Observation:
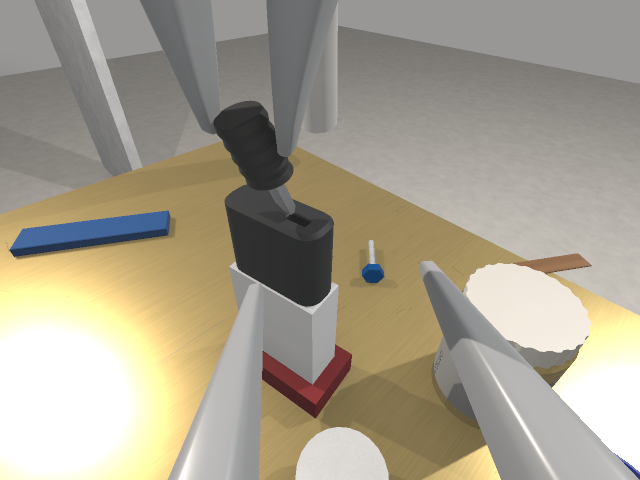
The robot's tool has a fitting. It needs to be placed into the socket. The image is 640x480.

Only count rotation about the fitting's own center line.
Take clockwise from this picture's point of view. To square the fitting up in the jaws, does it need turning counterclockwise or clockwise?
counterclockwise
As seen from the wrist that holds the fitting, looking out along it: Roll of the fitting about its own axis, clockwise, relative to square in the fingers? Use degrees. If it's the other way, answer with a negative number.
28
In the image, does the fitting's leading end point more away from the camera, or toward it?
away
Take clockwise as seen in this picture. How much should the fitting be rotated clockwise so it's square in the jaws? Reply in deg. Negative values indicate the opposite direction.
-28
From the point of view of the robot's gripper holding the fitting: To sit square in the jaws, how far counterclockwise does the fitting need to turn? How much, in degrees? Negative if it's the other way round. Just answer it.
28
